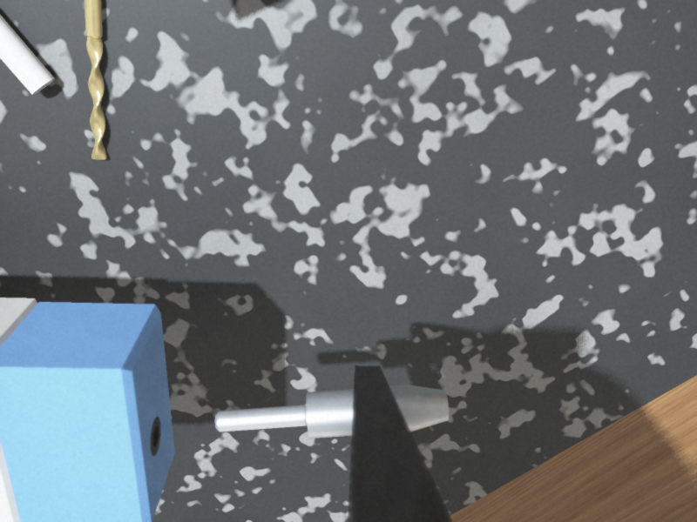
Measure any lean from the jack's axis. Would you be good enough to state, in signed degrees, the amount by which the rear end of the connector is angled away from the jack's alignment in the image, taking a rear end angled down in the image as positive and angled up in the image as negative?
-5°

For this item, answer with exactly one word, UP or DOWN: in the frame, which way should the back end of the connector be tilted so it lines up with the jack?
DOWN

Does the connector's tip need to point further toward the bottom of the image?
No

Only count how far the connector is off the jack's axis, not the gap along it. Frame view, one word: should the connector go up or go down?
down

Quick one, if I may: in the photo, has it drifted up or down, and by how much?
Up, 2.9 mm

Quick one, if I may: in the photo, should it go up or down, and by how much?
Down, 2.9 mm

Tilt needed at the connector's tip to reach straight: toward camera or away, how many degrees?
Toward, 4°

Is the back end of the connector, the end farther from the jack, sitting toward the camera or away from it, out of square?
Toward the camera

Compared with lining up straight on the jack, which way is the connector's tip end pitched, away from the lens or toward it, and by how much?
Away from the lens, 4°

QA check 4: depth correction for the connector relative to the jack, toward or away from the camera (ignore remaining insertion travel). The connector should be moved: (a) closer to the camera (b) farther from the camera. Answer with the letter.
b
